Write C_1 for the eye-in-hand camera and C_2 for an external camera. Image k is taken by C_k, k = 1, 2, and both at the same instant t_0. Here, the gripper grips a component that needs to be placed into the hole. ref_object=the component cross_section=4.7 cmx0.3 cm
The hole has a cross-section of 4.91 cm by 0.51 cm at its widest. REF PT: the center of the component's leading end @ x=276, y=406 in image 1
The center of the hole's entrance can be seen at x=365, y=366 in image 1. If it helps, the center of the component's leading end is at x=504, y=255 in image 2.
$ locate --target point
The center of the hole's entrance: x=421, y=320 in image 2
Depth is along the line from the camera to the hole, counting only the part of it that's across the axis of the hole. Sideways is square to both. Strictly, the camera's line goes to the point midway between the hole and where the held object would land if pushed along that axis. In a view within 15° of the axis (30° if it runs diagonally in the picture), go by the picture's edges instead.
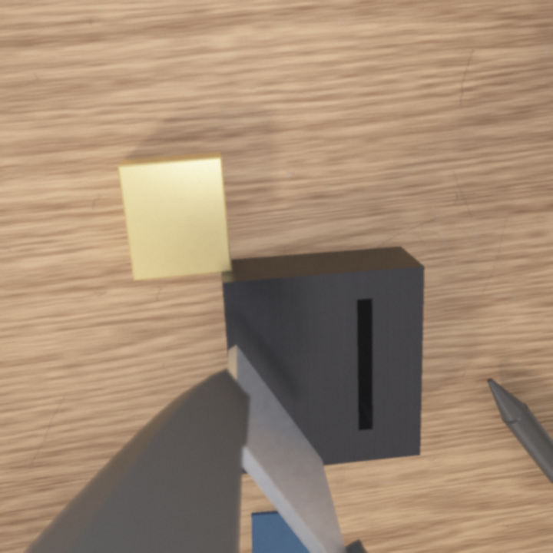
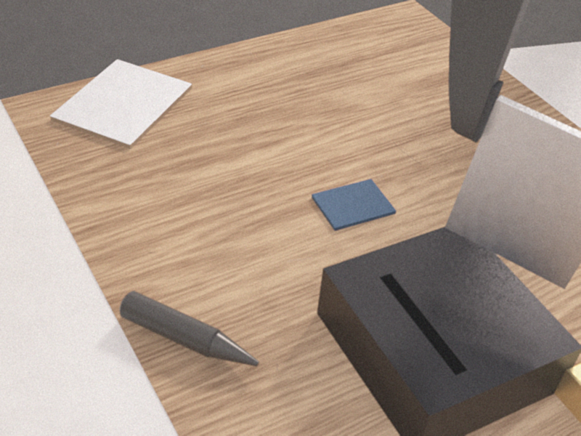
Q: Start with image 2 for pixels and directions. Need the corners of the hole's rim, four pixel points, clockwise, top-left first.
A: x=379, y=276, x=390, y=272, x=467, y=369, x=455, y=374
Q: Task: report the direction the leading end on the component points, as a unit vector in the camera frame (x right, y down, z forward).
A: [-0.14, 0.68, 0.72]
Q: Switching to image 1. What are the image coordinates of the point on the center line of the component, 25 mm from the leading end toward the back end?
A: x=282, y=444
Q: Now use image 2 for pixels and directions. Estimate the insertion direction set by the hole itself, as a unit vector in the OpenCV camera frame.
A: [-0.06, 0.72, 0.69]
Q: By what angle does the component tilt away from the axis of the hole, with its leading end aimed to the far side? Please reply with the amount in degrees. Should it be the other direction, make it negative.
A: 1
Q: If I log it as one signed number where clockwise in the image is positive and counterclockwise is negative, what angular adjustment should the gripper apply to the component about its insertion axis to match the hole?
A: 31°
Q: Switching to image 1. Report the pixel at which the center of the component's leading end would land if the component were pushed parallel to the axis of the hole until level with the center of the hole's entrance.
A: x=270, y=378
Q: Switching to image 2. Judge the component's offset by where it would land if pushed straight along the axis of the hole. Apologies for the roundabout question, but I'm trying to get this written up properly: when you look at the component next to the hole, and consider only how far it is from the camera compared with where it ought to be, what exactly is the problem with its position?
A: It's too far from the camera
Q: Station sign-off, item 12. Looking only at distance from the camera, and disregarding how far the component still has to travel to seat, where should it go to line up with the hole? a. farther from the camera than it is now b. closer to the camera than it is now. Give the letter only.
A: b
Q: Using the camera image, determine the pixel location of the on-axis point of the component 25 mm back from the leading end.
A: x=528, y=207
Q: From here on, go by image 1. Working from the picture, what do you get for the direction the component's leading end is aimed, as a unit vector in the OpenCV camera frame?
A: [-0.06, -0.22, 0.97]
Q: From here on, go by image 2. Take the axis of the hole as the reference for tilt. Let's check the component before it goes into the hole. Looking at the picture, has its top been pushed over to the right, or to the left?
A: Right
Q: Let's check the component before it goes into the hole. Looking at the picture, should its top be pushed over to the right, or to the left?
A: Left
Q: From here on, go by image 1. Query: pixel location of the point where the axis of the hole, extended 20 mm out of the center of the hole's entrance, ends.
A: x=380, y=394
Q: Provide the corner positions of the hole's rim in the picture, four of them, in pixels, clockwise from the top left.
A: x=357, y=299, x=372, y=298, x=372, y=429, x=358, y=430
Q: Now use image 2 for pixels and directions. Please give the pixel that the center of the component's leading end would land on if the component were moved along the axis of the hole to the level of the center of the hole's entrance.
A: x=491, y=290
